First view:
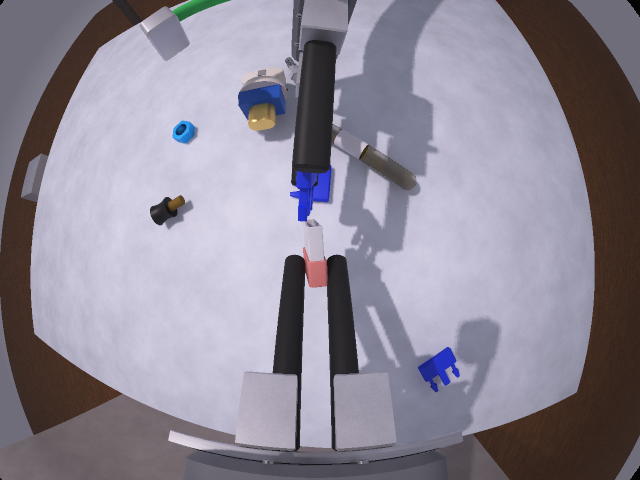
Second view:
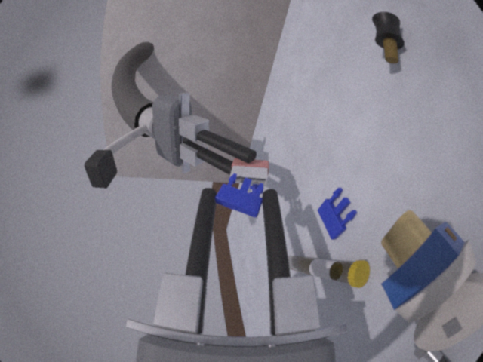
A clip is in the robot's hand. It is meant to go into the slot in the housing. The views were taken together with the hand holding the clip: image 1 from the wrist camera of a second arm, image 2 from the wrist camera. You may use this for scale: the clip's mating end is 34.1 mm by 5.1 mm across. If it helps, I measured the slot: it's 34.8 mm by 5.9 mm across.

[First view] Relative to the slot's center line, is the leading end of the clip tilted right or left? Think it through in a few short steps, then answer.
Leading end at (305, 214)
20 mm back along its center line: (307, 183)
If it were straight, that would be at (303, 183)
The difference has a component of 4.2 px right
At about 1.62 px/mm, that's 4.2 / 1.62 = 2.6 mm
Its rear end leans asin(2.6 / 20) = 7° that way, so its leading end points left
Answer: left
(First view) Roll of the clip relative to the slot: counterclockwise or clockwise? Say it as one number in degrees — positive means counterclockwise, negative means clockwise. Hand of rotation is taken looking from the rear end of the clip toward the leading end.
-12
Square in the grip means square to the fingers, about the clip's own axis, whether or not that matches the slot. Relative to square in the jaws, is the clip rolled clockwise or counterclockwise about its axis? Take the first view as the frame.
clockwise
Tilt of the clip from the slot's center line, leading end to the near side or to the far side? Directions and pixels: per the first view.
far side
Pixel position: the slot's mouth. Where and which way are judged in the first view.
(311, 222)
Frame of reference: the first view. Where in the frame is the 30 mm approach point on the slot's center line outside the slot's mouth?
(308, 175)
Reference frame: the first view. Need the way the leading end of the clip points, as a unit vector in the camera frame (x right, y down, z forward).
[-0.07, 0.93, 0.36]
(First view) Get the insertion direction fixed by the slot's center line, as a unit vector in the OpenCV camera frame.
[0.07, 0.98, 0.21]
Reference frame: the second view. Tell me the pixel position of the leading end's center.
(248, 180)
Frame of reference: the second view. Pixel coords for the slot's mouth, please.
(248, 180)
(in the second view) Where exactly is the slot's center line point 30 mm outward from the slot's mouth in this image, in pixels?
(245, 198)
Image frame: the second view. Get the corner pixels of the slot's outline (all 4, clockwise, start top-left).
(231, 176), (266, 179), (265, 183), (231, 181)
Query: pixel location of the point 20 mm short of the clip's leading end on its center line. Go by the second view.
(242, 193)
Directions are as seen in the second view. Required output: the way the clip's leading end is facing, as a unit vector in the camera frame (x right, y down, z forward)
[0.30, -0.61, 0.73]
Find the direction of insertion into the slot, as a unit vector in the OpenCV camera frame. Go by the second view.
[0.13, -0.54, 0.83]
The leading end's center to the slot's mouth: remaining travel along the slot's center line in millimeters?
5.4 mm
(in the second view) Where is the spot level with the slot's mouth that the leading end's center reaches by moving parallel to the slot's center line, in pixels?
(248, 177)
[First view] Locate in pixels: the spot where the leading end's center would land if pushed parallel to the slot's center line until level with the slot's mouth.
(306, 223)
